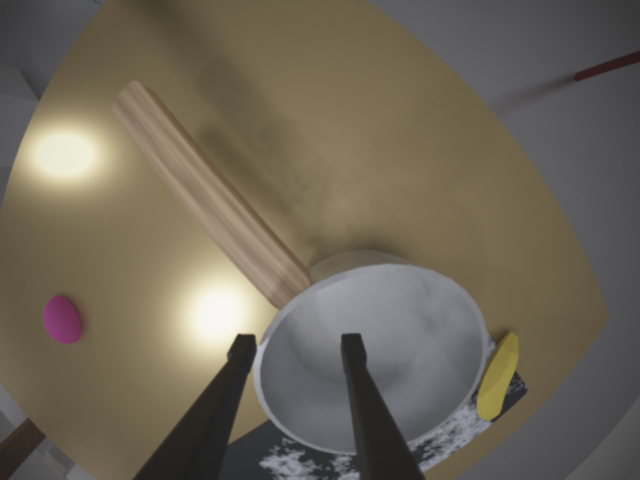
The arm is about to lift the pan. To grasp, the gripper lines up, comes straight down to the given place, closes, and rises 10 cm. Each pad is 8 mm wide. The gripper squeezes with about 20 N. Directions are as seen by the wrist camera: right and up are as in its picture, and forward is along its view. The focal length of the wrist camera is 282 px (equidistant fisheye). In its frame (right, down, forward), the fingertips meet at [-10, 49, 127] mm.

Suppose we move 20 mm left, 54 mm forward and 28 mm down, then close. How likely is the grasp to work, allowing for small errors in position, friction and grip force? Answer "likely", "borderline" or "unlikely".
likely

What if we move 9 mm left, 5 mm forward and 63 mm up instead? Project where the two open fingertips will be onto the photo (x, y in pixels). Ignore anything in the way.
[239, 212] and [322, 210]

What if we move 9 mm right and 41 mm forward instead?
[286, 320] and [351, 319]
